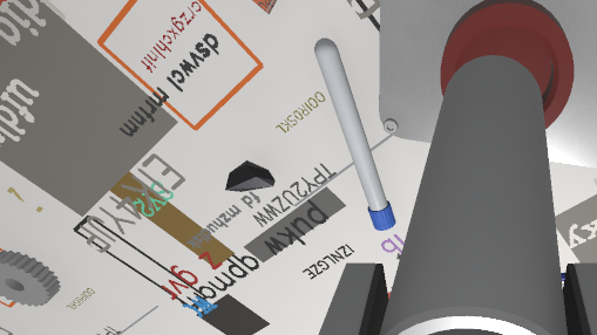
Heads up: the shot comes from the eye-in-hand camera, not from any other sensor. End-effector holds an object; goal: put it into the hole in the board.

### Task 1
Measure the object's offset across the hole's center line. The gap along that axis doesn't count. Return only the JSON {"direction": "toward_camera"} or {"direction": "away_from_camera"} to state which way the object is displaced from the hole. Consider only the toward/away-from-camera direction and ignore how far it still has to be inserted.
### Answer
{"direction": "away_from_camera"}

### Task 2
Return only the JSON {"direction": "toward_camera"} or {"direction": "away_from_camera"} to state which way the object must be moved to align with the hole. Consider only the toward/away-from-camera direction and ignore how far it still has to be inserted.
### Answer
{"direction": "toward_camera"}

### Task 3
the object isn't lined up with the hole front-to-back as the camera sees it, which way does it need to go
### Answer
forward, toward the camera

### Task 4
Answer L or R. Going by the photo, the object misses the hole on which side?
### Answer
L

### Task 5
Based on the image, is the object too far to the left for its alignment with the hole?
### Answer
Yes

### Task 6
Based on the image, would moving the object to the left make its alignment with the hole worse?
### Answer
Yes

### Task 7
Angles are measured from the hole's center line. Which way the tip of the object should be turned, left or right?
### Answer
It should be turned to the left.

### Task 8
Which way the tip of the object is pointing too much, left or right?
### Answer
It points too much to the right.
